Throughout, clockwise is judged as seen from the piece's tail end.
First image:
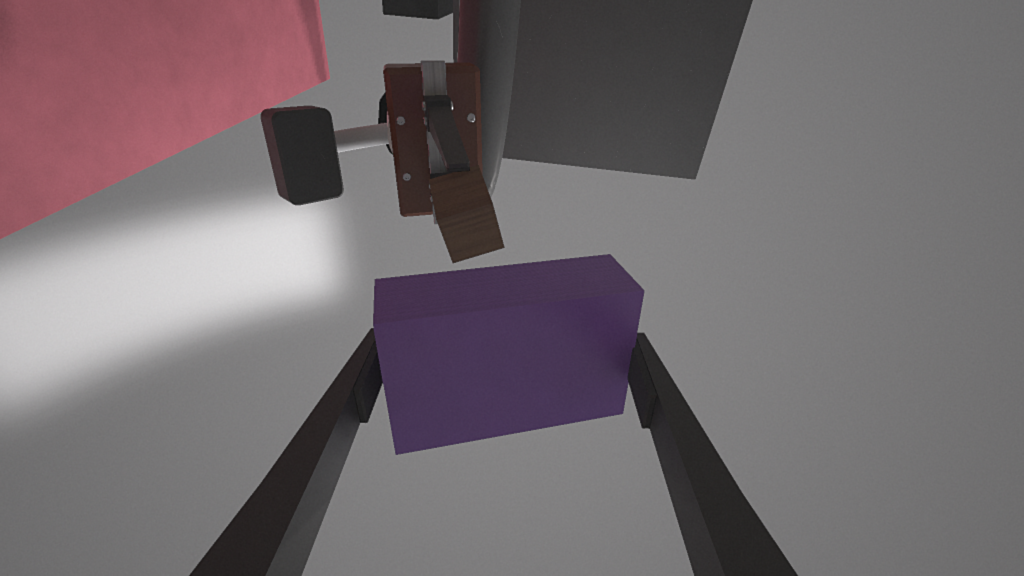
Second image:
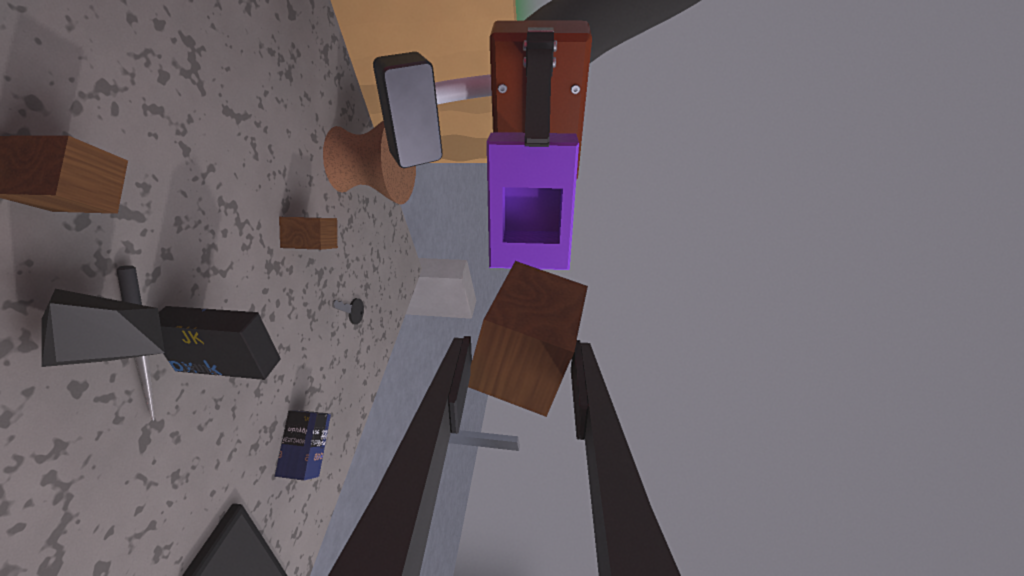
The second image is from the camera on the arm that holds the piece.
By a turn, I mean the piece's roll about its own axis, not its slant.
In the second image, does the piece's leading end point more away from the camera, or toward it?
Away
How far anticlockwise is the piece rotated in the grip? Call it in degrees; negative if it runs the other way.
-14
